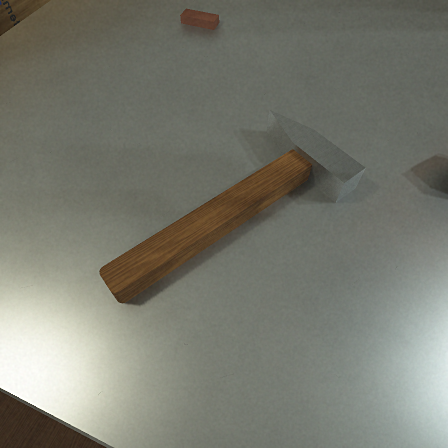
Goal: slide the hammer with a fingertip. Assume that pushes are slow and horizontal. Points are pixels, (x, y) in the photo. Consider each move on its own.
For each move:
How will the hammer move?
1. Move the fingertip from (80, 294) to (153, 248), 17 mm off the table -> It slides along with almost no turn.
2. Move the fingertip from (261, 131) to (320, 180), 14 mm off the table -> It slides, and turns counterclockwise by about 15° (seen from above).
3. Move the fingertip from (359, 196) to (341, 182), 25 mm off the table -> It slides along with almost no turn.
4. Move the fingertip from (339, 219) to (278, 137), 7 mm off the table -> It slides, and turns clockwise by about 35° (seen from above).
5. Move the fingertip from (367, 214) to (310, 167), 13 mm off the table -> It slides along with almost no turn.
